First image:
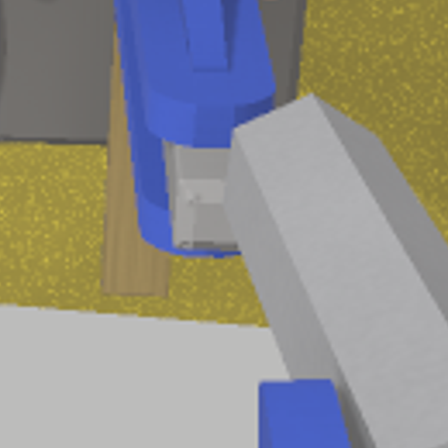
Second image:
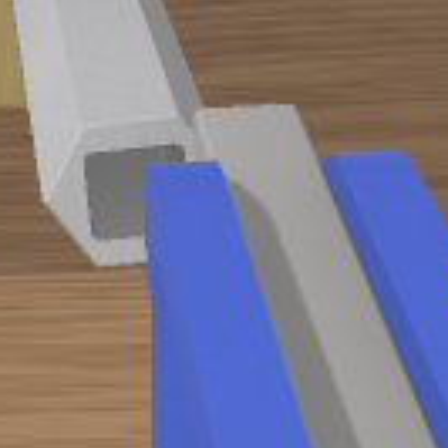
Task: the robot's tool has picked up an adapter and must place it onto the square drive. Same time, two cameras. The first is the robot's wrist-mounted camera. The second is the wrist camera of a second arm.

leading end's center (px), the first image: x=298, y=169
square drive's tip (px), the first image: x=215, y=222
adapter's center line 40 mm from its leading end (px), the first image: x=436, y=439
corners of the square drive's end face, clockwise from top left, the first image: x=185, y=192, x=250, y=194, x=245, y=252, x=181, y=250
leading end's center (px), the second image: x=137, y=192
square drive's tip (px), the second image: x=241, y=139
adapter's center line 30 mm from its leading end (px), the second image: x=96, y=38
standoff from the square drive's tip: 3.4 mm
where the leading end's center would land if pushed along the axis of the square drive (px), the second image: x=142, y=218
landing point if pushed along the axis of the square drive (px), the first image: x=293, y=152
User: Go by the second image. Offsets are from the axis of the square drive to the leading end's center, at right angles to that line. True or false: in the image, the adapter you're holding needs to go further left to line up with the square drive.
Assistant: False
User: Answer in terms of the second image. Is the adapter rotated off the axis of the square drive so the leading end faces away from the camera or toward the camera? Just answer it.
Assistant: toward
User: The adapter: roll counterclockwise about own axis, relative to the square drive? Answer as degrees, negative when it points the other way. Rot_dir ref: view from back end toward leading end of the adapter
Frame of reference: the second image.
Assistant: -3
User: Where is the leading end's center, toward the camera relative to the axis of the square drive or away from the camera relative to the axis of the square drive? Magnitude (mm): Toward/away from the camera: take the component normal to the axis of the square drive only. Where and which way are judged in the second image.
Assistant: away, 4.1 mm
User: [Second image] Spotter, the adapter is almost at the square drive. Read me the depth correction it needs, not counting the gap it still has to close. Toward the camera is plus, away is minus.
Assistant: +4.1 mm
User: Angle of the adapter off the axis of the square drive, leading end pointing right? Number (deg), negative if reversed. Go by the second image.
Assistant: +1
